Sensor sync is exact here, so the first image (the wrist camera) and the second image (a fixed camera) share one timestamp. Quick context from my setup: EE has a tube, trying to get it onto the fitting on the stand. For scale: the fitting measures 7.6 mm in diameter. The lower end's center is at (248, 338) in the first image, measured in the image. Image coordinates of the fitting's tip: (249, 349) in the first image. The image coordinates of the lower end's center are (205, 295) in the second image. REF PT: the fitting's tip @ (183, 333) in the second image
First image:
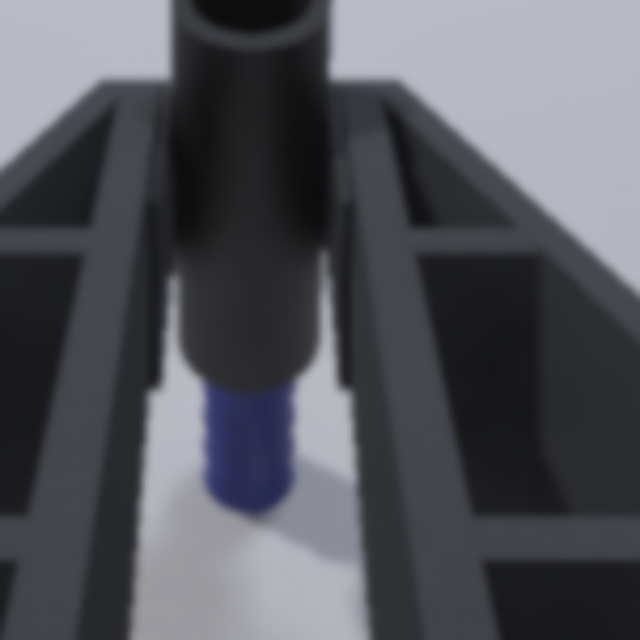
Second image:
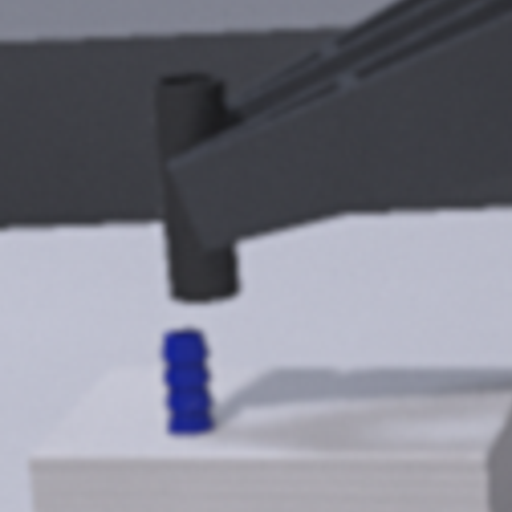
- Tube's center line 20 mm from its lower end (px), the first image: (250, 132)
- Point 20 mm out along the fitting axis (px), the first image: (249, 154)
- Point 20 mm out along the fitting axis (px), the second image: (172, 198)
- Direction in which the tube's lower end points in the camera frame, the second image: [0.05, 0.94, 0.34]
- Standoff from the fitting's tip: 5.3 mm
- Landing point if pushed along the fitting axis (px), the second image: (208, 331)
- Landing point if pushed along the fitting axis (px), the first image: (248, 388)
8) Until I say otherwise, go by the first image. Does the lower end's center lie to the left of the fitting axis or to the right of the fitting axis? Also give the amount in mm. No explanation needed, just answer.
0.0 mm
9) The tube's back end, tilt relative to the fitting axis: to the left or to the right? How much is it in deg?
0°
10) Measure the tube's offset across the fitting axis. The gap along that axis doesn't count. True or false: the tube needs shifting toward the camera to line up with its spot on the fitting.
False
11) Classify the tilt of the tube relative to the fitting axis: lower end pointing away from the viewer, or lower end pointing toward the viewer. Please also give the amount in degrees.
0°
